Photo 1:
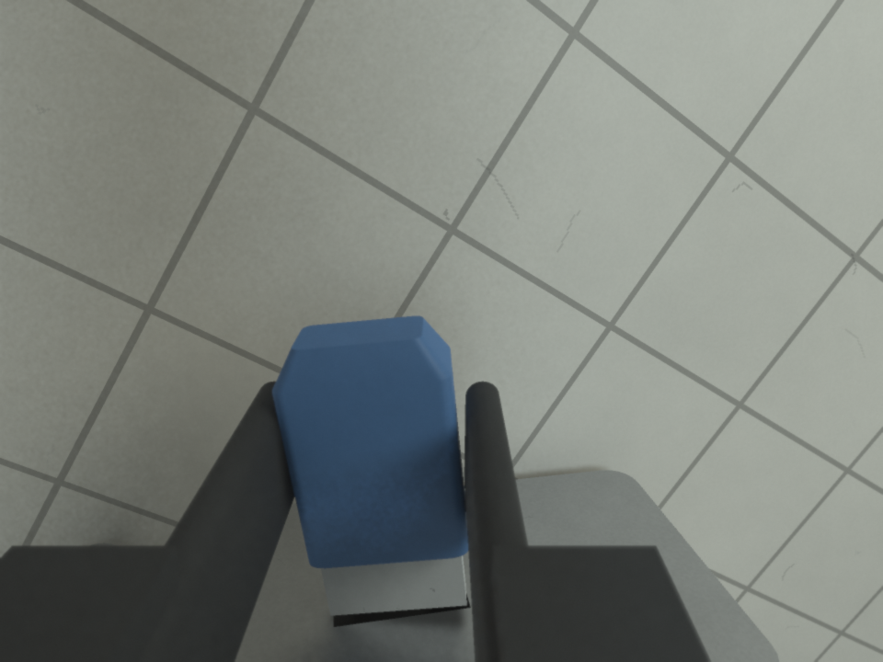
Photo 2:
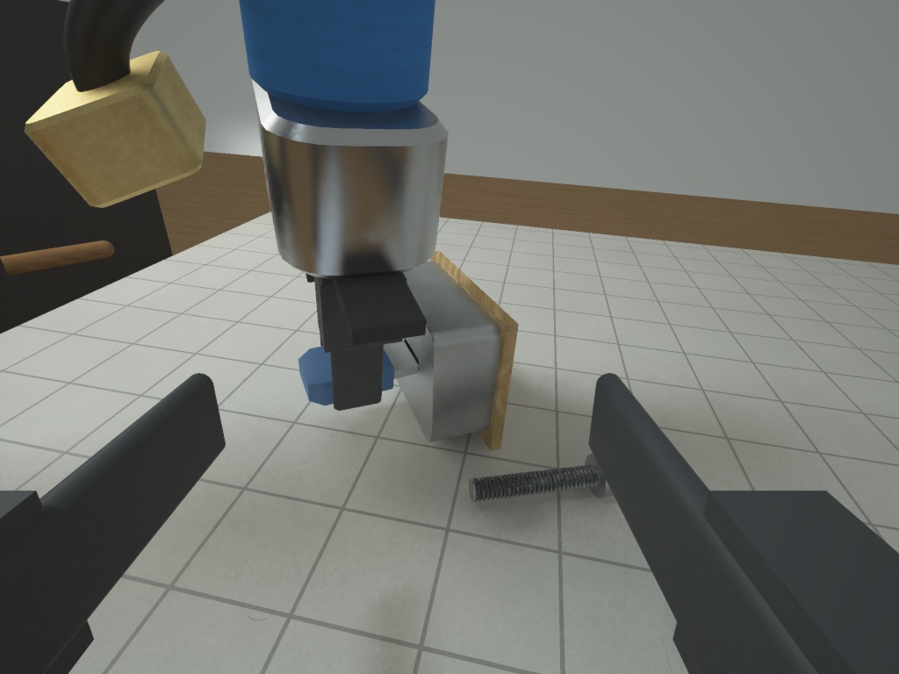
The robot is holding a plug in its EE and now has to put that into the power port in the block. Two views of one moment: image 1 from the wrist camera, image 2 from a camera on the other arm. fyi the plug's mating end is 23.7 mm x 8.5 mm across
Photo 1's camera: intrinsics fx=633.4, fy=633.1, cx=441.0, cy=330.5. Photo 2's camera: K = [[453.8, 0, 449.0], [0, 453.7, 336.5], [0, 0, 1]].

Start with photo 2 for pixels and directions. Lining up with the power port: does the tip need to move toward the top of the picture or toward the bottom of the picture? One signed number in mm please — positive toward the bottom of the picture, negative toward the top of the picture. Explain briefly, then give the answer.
Tip at [408, 356], power port at [411, 355]
Gap along the axis ≈ 1.3 mm
Pushed straight in, it lands at [411, 355]
Its miss has a component of 0.0 px toward the top of the picture
Scale that way ≈ 2.03 px/mm
Offset = 0.0 / 2.03 = 0.0 mm
Answer: 0.0
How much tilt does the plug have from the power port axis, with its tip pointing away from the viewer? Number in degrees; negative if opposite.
4
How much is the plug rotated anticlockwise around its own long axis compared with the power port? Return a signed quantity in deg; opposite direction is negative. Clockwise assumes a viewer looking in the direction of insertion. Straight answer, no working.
-10
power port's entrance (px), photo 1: [400, 598]
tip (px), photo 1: [400, 593]
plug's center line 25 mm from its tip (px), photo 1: [381, 475]
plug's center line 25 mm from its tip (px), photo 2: [359, 367]
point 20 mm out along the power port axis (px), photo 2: [371, 362]
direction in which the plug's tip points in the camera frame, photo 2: [0.89, -0.19, 0.42]
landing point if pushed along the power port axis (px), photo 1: [400, 599]
